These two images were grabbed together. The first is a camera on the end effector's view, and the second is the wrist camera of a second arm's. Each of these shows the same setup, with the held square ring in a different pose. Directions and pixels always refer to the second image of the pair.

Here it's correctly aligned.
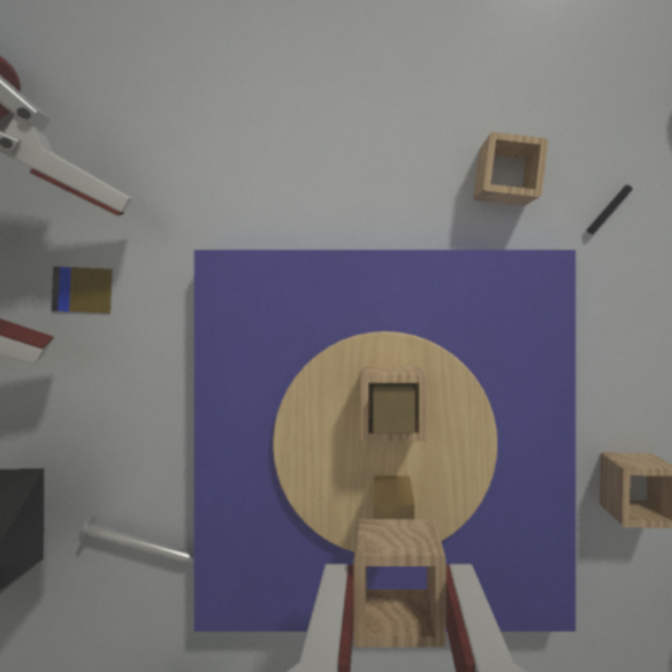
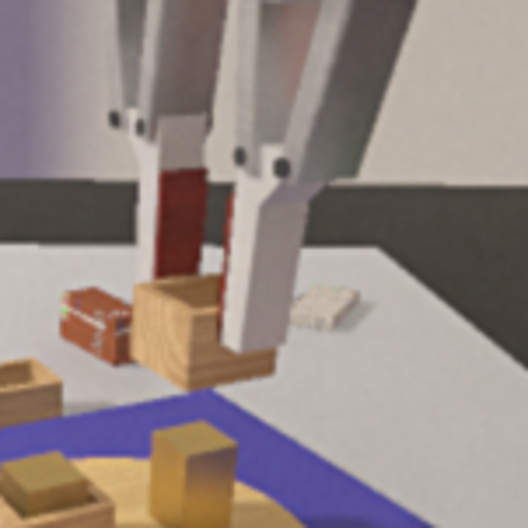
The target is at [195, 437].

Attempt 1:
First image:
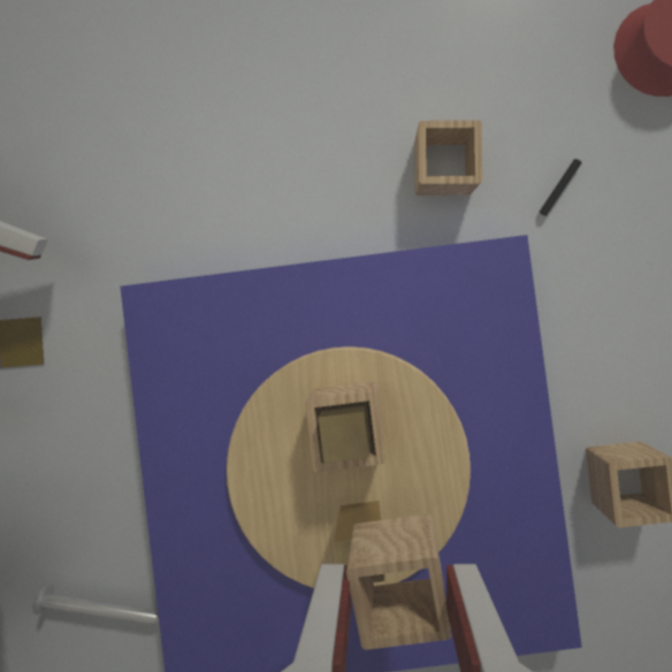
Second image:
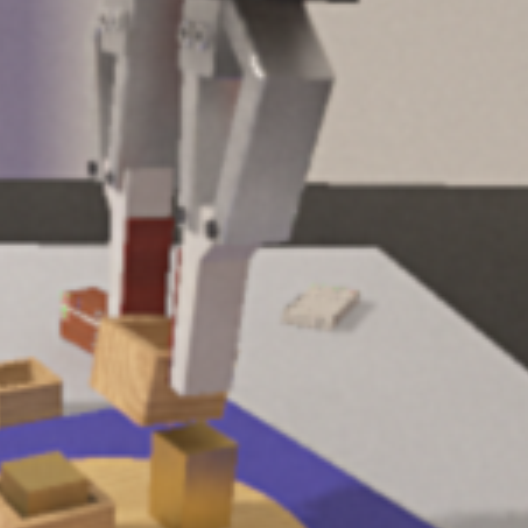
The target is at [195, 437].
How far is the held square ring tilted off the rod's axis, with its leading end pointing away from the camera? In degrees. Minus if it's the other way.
-2
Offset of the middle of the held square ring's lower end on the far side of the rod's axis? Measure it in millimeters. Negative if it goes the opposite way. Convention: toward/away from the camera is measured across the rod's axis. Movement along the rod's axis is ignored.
+10.7
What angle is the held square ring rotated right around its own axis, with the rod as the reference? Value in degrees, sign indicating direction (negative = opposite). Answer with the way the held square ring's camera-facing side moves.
+3
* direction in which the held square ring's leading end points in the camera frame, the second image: [-0.17, 0.88, 0.44]

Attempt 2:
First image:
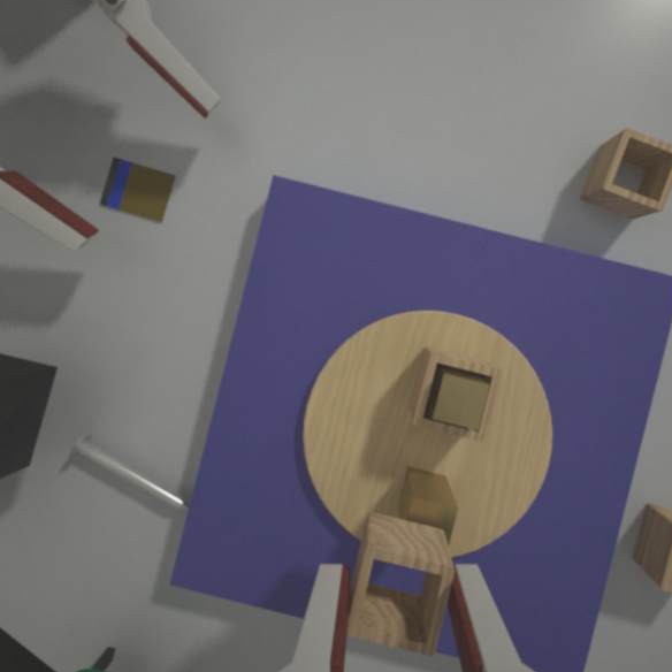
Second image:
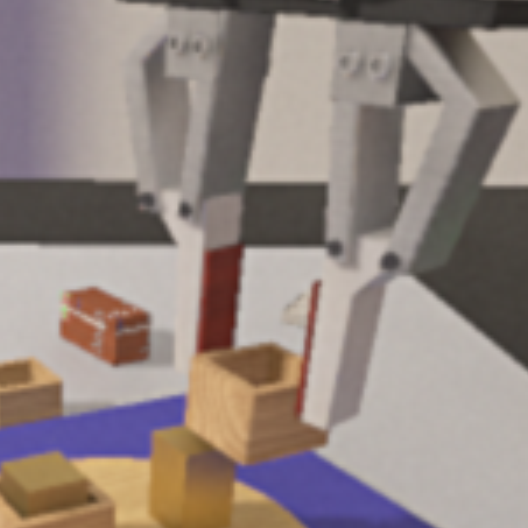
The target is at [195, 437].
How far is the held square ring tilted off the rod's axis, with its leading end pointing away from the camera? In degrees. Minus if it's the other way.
0
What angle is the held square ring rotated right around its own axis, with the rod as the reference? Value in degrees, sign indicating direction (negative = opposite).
+1
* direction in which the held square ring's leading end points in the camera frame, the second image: [-0.04, 0.89, 0.46]

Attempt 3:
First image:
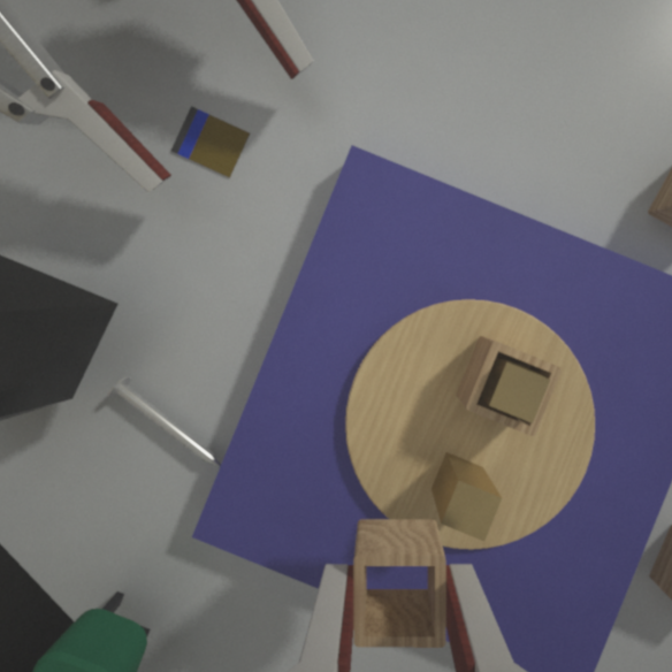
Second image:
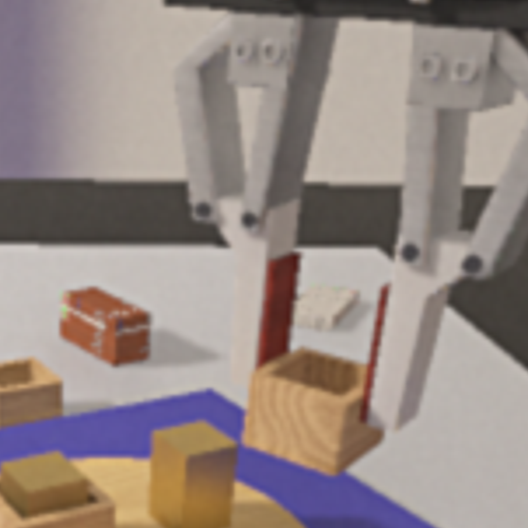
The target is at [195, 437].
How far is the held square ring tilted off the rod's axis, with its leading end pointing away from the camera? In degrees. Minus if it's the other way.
0
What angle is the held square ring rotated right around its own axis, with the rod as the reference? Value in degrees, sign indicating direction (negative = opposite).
+22
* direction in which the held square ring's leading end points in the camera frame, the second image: [-0.03, 0.89, 0.46]

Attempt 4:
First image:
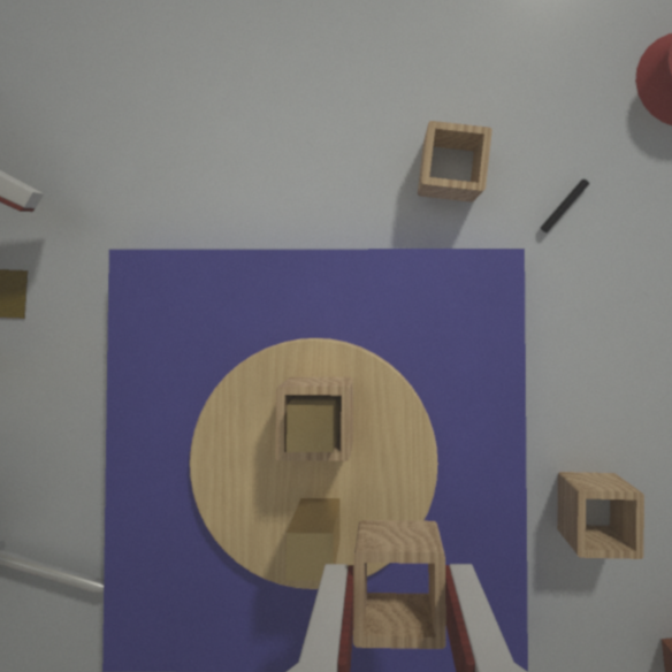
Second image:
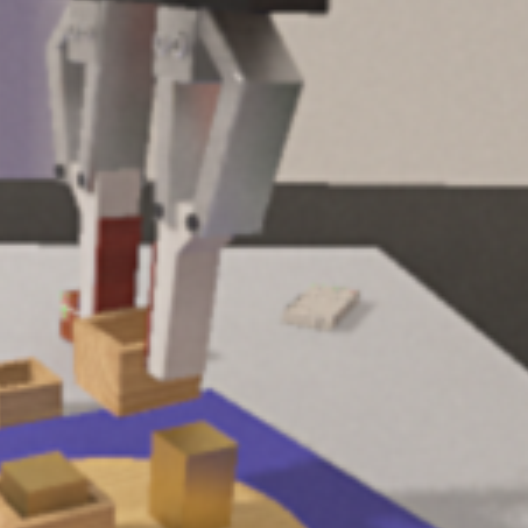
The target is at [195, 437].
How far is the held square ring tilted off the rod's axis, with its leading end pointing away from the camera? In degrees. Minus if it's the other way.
+2
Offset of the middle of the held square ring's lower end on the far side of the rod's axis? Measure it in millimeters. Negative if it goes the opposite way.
+28.6
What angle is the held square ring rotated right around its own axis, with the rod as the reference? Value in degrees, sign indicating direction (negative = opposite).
0
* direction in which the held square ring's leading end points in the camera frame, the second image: [0.00, 0.87, 0.49]

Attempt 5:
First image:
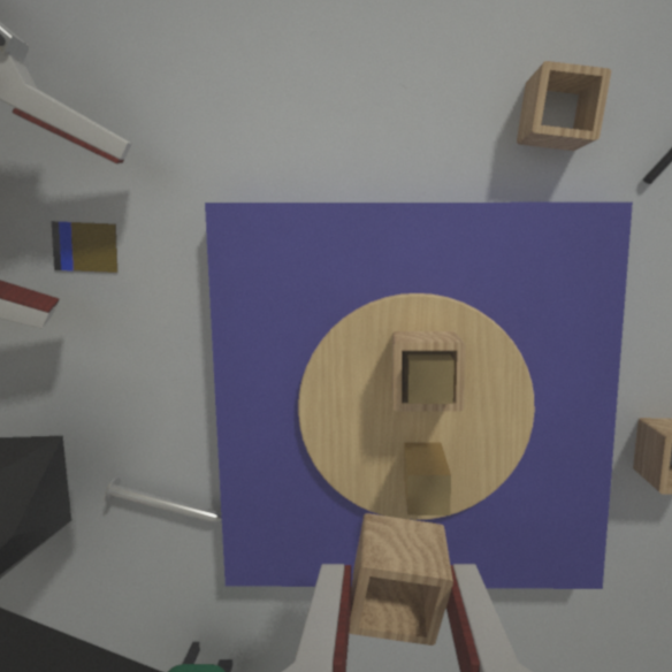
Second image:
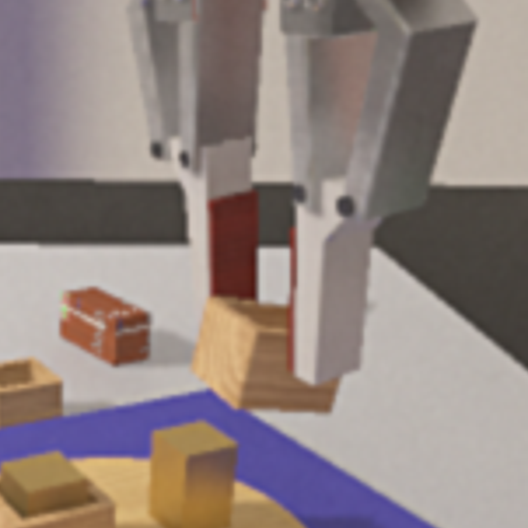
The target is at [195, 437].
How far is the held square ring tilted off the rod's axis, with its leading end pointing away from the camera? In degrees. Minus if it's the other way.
-5
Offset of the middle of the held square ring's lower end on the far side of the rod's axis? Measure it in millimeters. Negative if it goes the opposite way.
-4.9
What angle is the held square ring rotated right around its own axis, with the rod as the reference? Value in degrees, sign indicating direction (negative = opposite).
-9
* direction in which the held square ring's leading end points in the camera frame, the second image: [-0.18, 0.90, 0.39]
